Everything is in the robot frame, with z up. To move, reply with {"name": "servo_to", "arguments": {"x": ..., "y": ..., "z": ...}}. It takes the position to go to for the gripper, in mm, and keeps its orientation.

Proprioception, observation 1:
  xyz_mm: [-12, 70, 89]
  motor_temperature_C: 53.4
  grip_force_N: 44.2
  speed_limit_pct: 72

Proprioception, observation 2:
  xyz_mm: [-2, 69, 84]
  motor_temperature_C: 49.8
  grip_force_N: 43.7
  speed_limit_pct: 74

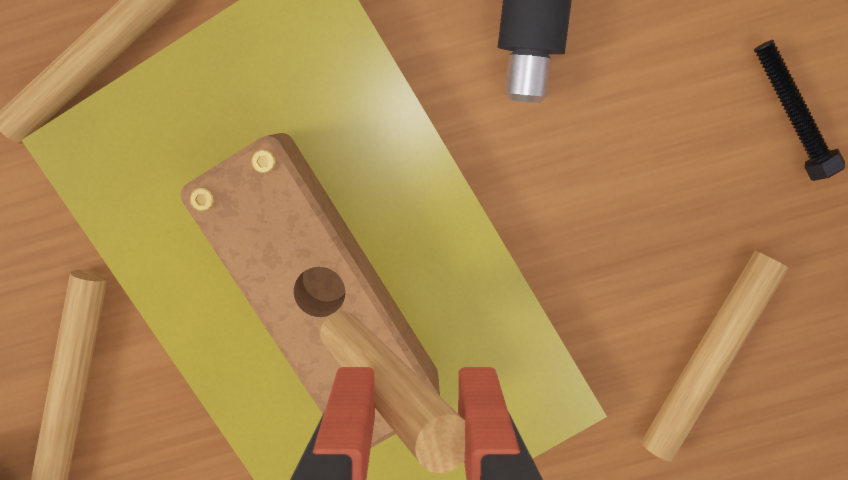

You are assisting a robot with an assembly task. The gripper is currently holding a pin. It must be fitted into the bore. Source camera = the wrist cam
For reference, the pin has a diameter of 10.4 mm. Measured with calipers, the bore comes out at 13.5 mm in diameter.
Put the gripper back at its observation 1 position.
{"name": "servo_to", "arguments": {"x": -12, "y": 70, "z": 89}}
